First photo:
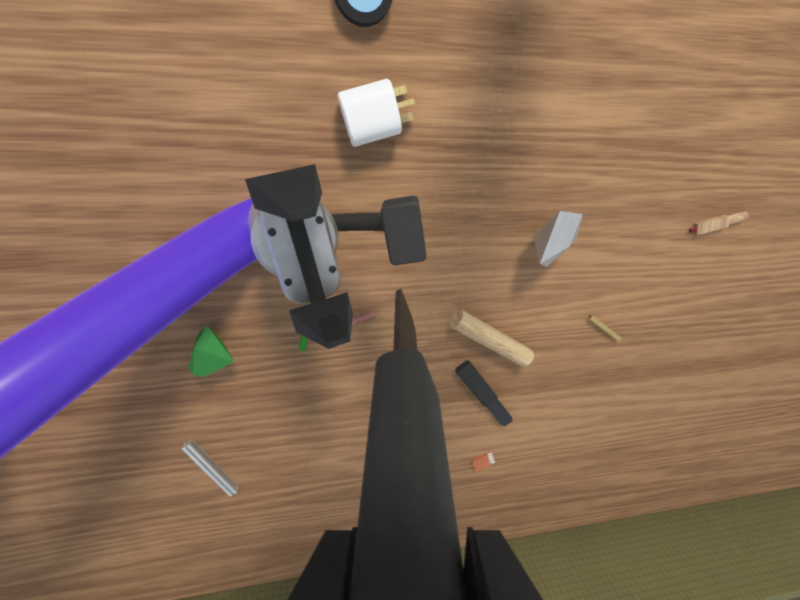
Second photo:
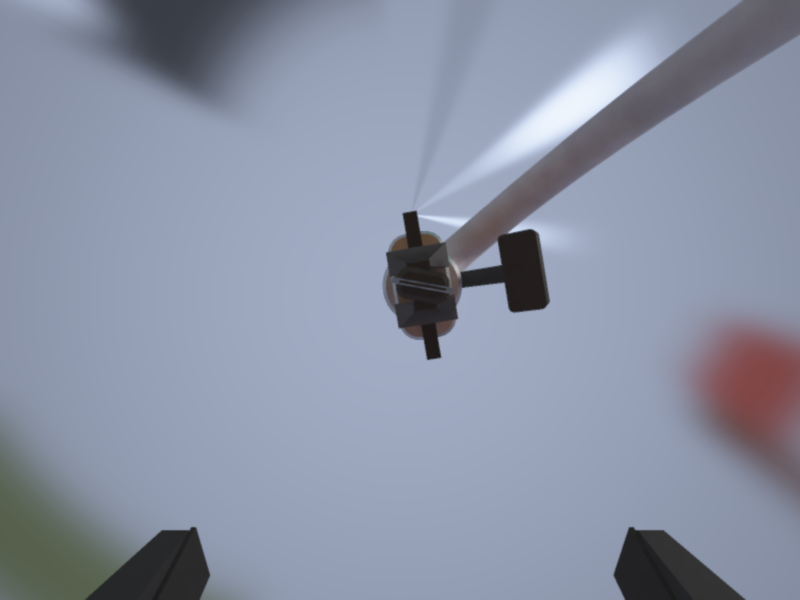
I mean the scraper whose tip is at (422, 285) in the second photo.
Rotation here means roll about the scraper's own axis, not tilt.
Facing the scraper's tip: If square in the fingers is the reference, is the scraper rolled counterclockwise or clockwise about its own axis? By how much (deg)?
Clockwise, 20°
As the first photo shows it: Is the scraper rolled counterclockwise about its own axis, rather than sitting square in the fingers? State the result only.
Yes
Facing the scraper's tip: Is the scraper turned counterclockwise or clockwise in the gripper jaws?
Clockwise
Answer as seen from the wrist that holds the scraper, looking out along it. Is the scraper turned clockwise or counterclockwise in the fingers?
Counterclockwise
